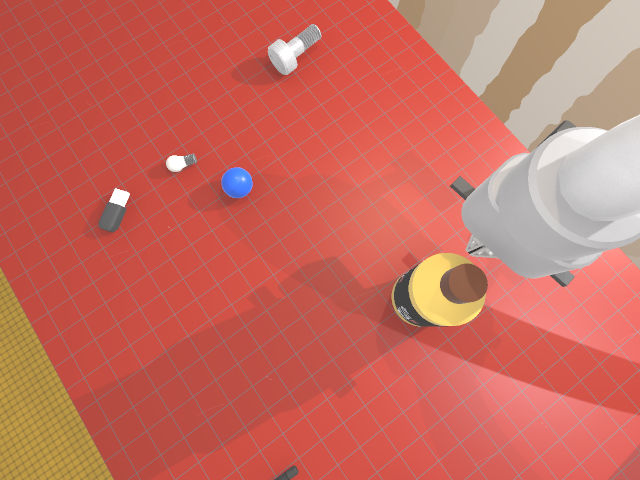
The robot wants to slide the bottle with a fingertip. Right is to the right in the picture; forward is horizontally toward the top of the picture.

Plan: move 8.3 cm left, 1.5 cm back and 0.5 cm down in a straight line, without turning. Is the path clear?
No
